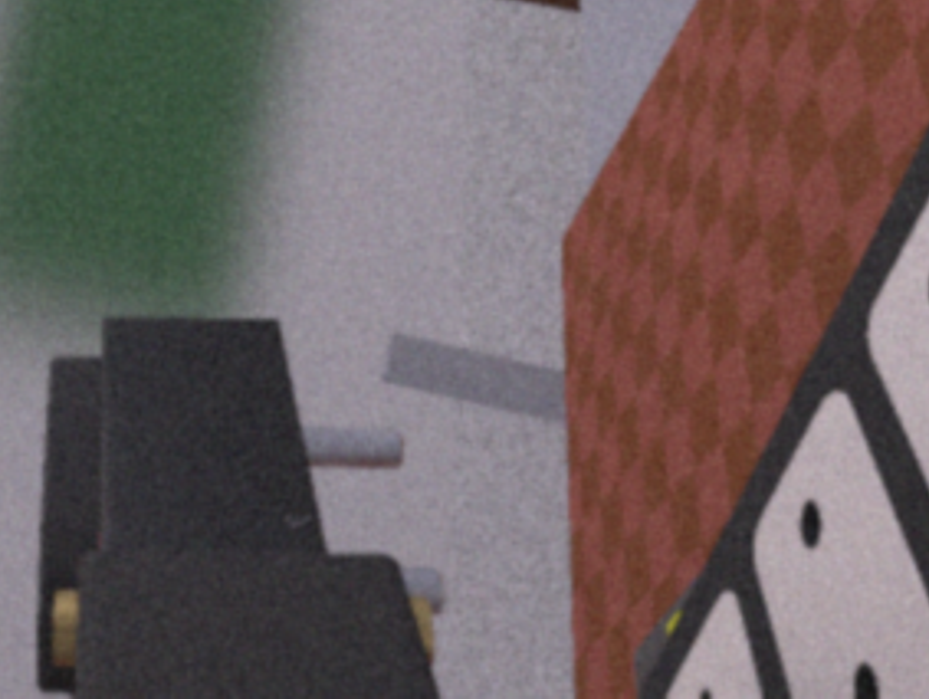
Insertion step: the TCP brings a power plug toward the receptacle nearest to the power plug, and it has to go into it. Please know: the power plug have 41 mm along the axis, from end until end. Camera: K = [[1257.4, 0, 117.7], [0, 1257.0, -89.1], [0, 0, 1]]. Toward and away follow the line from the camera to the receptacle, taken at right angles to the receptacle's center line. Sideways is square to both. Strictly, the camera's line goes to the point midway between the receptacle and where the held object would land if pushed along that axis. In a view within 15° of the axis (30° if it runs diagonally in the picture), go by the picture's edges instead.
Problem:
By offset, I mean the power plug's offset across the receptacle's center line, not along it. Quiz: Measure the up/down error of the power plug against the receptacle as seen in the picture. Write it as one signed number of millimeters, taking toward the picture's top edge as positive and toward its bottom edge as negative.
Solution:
-1 mm
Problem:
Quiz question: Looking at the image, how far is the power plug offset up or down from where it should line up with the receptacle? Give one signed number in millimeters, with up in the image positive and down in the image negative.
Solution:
-1 mm
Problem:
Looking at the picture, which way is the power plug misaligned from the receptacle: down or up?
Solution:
Down
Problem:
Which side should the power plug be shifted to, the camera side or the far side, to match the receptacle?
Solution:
The camera side, 1 mm.
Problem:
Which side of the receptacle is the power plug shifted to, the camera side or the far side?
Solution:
The far side, 1 mm.
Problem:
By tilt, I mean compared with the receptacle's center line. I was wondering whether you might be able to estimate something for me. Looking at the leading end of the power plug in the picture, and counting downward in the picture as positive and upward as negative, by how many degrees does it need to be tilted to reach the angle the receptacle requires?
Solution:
+12°
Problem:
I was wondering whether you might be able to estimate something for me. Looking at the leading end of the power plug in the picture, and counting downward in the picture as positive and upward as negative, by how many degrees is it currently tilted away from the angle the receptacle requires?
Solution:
-12°
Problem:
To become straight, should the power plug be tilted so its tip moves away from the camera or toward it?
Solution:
It should be tilted so its tip moves toward the camera.
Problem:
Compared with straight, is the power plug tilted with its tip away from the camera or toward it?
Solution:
It's tilted with its tip away from the camera.
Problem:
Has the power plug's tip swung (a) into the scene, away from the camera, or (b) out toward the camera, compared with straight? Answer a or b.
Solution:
a
